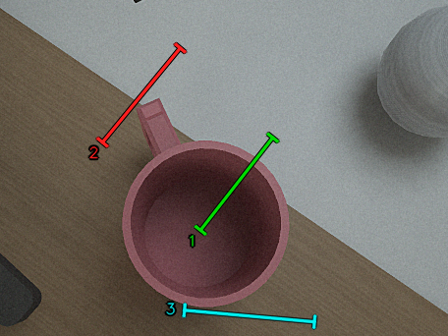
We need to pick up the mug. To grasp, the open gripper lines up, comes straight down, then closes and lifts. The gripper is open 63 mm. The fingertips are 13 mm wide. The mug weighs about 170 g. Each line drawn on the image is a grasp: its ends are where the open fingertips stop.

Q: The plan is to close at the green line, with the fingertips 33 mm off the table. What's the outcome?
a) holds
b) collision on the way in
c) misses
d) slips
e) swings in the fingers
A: a
